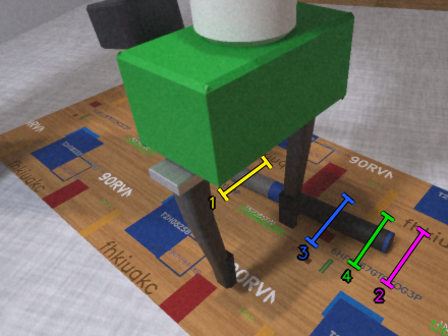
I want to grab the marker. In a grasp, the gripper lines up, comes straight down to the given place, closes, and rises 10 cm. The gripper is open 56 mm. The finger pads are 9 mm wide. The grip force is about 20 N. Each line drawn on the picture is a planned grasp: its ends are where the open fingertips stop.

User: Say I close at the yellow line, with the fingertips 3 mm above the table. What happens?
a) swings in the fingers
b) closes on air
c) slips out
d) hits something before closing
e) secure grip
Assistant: e
